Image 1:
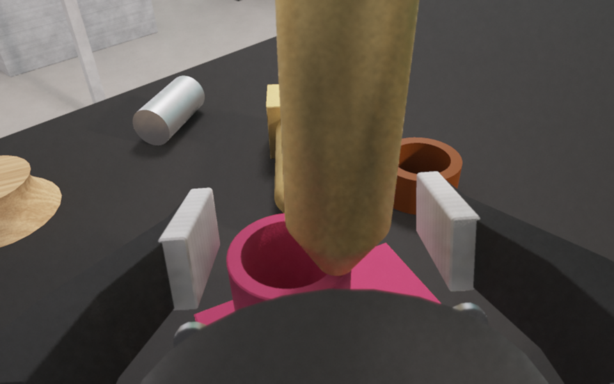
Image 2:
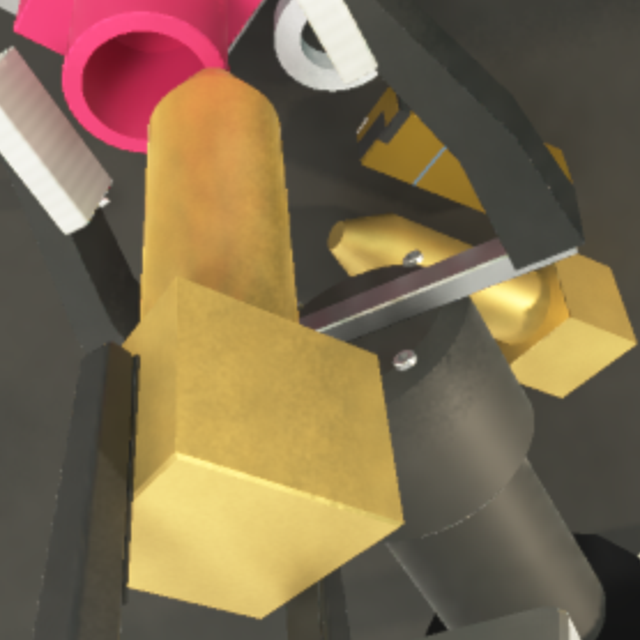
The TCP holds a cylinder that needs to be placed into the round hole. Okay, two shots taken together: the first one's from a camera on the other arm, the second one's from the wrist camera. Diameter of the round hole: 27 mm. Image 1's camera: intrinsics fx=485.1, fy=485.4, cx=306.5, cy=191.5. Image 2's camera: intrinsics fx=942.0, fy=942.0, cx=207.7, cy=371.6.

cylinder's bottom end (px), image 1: [335, 262]
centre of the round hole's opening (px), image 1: [289, 252]
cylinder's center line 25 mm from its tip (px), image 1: [338, 186]
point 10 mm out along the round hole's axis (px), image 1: [287, 224]
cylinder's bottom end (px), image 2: [213, 87]
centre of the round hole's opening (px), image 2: [145, 88]
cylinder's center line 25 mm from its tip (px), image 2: [215, 165]
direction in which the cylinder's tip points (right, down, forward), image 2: [-0.01, -0.79, 0.62]
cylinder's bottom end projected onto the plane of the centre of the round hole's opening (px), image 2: [213, 81]
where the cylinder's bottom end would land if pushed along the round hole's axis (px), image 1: [335, 268]
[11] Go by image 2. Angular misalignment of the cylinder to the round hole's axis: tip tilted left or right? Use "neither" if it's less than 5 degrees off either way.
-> neither
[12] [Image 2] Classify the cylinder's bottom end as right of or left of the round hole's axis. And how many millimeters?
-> 14 mm right
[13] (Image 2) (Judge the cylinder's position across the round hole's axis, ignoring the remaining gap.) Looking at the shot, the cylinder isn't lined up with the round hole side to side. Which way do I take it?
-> Left
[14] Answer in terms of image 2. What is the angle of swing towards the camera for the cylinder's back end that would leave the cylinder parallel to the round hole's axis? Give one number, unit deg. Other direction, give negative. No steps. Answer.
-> -1
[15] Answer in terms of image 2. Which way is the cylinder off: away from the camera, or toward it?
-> toward
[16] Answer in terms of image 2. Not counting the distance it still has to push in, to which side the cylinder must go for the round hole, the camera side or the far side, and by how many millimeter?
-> To the far side, 2 mm.
